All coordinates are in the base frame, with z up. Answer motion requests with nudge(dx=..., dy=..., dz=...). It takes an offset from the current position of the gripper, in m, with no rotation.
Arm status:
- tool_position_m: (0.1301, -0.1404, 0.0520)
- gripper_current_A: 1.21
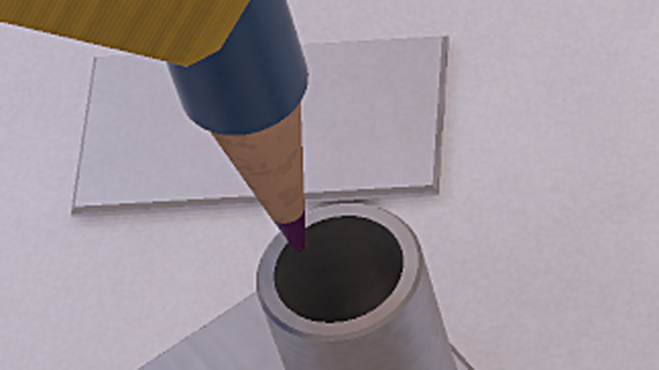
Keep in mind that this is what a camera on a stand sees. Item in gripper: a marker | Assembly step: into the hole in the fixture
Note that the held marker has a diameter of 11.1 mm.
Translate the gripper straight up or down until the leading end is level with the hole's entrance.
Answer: nudge(dx=0.0000, dy=0.0000, dz=-0.0002)

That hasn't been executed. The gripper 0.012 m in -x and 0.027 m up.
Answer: nudge(dx=-0.0120, dy=0.0000, dz=0.0270)

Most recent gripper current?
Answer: 1.21 A
